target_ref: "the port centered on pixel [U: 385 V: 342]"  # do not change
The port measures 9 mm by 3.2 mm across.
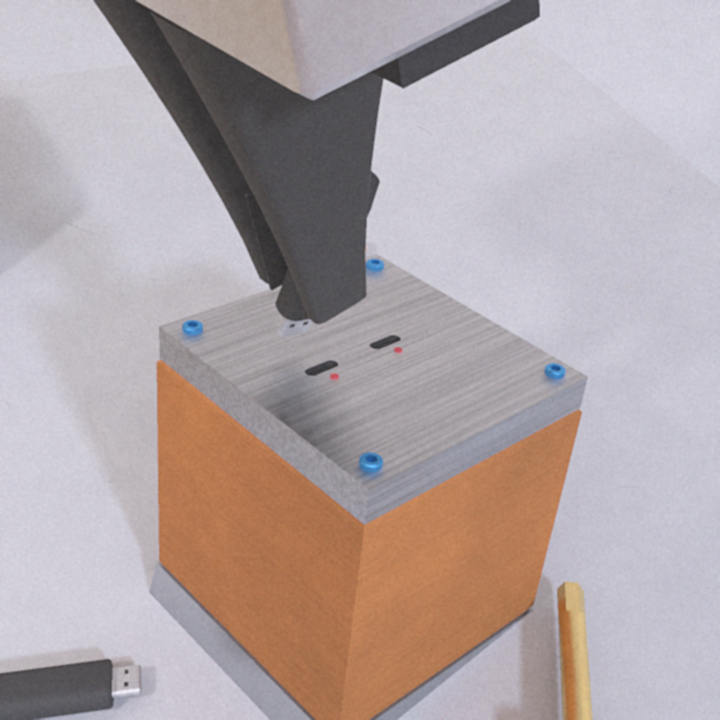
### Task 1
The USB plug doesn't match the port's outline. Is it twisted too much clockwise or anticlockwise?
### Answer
clockwise
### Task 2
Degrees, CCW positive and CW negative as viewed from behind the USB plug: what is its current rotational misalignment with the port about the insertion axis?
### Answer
-6°
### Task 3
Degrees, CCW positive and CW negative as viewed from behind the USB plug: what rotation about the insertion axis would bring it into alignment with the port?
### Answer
6°
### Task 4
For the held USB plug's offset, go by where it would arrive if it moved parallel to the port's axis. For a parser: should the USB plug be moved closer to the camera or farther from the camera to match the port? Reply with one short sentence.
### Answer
It should be moved farther from the camera.
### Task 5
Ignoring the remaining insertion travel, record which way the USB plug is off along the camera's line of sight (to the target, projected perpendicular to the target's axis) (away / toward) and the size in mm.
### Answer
Toward, 8.6 mm
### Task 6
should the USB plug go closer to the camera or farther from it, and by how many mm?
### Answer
farther from the camera, 8.6 mm
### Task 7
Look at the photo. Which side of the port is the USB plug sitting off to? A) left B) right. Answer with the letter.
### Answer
A
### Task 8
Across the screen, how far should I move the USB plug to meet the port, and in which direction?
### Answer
21.5 mm to the right
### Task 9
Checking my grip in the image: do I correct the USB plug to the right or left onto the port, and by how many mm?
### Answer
Right, 21.5 mm
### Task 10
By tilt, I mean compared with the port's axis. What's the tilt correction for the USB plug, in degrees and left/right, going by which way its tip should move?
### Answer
14° right
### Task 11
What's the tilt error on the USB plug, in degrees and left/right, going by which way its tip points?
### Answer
14° left
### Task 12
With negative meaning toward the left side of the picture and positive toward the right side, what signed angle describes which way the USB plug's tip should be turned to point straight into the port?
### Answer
+14°
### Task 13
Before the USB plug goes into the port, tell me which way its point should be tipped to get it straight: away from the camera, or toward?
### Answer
Toward
